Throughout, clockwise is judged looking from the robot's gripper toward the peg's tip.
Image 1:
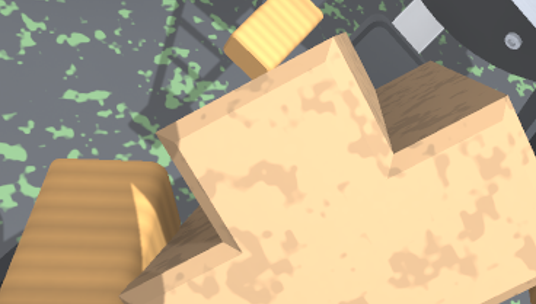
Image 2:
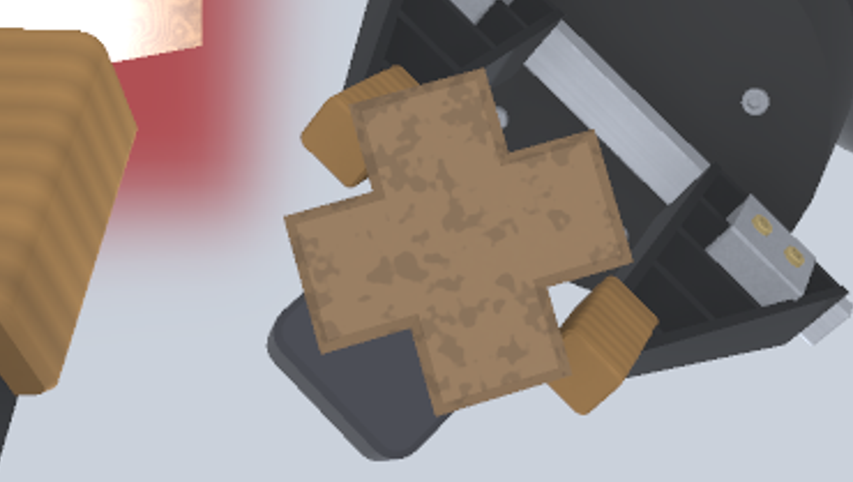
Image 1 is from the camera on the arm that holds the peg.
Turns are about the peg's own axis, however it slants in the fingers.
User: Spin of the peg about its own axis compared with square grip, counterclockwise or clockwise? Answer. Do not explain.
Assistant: Counterclockwise
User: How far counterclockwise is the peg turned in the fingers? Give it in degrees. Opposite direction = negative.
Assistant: 30
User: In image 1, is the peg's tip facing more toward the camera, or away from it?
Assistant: Away
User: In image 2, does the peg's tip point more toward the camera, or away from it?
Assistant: Toward
